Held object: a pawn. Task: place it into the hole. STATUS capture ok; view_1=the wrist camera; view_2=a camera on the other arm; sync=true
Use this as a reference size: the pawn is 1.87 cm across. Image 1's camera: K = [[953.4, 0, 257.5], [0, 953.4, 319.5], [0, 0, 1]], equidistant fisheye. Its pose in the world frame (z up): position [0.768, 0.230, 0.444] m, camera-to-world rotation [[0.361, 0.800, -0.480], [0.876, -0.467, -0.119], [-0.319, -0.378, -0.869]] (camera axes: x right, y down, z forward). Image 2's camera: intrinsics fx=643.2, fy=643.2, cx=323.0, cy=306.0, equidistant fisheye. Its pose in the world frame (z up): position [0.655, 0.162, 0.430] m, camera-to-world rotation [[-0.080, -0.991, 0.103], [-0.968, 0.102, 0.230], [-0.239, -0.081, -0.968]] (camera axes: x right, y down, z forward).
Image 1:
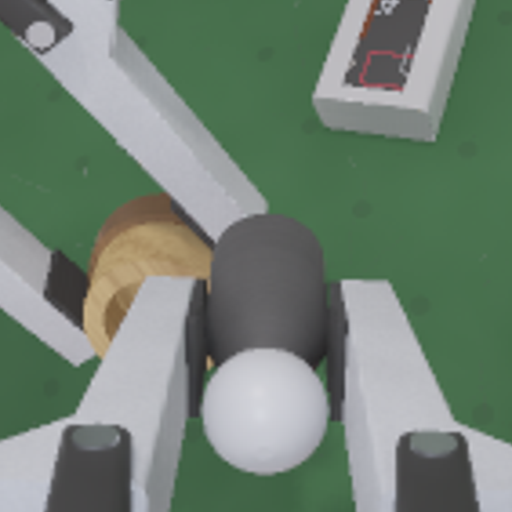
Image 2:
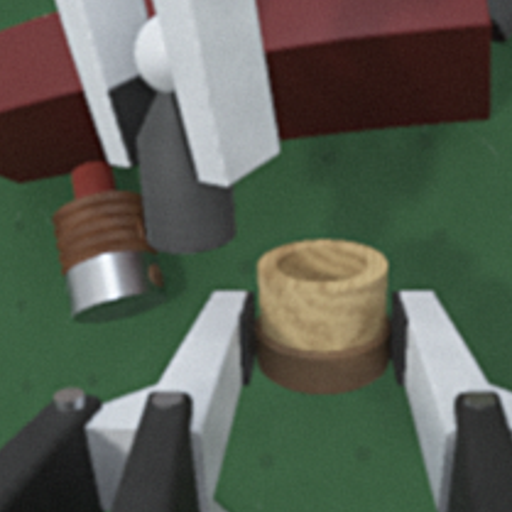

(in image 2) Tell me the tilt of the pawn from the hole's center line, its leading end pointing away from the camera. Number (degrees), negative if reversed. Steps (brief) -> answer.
Leading end at (192, 238)
10 mm back along its center line: (188, 192)
If it were straight, that would be at (188, 192)
The difference has a component of 0.0 px towards the camera
At about 1.42 px/mm, that's 0.0 / 1.42 = 0.0 mm
Its tail end leans asin(0.0 / 10) = 0° that way
So: 0
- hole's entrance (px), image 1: (156, 324)
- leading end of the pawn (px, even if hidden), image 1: (268, 261)
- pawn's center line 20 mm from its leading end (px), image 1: (266, 330)
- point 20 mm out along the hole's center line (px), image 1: (143, 392)
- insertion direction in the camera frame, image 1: [0.02, -0.57, 0.82]
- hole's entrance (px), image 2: (322, 263)
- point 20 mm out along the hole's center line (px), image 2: (321, 172)
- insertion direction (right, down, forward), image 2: [0.01, 0.89, 0.45]
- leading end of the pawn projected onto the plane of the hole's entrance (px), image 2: (195, 269)
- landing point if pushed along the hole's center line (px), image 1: (268, 240)
